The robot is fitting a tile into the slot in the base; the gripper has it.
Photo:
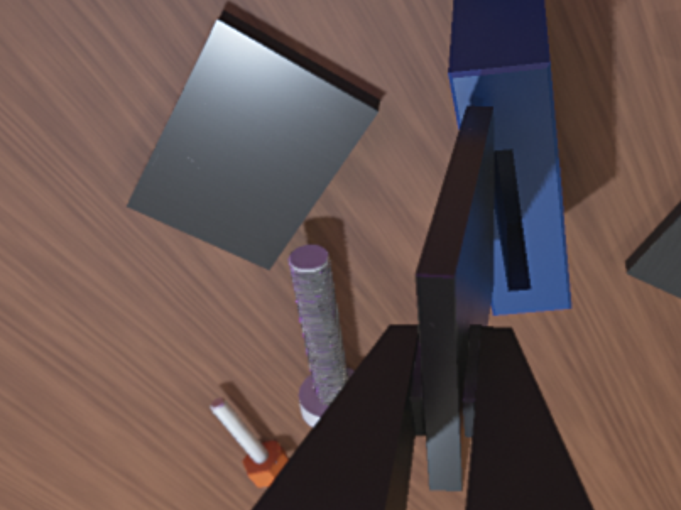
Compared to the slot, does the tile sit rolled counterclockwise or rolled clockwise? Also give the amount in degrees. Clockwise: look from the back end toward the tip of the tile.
clockwise, 7°
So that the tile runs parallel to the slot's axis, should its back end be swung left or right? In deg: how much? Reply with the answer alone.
right, 5°
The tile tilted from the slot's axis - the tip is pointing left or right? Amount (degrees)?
right, 5°
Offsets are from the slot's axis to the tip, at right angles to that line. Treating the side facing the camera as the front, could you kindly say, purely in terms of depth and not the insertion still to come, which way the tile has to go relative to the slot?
Toward the back
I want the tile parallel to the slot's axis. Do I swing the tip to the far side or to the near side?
near side
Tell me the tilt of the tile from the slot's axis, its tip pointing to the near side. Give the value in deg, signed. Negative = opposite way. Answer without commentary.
-12
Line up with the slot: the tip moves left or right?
right
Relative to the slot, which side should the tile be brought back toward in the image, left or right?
Right
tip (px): [481, 199]
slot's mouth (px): [510, 225]
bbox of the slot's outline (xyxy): [485, 148, 531, 291]
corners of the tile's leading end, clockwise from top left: [466, 105], [493, 106], [494, 281], [470, 280]
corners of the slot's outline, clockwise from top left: [485, 151], [512, 148], [531, 289], [508, 291]
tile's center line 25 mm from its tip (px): [469, 255]
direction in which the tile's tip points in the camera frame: [0.05, -0.56, 0.83]
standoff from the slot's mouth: 5.9 mm
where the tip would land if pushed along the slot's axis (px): [481, 183]
